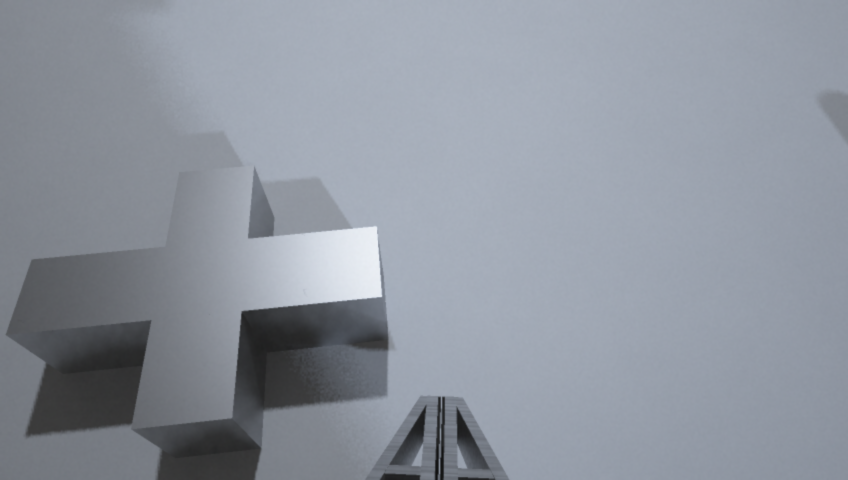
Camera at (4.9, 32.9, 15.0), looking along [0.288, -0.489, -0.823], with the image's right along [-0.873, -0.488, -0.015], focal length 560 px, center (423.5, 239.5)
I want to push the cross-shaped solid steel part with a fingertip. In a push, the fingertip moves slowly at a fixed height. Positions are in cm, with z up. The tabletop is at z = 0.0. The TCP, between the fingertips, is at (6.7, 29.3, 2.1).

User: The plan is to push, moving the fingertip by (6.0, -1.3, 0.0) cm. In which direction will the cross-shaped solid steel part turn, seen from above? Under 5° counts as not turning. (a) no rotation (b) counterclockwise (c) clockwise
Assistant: b

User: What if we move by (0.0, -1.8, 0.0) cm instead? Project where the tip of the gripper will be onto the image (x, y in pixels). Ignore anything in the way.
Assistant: (475, 348)

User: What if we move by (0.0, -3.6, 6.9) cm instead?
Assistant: (551, 80)

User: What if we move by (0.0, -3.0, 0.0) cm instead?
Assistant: (496, 309)
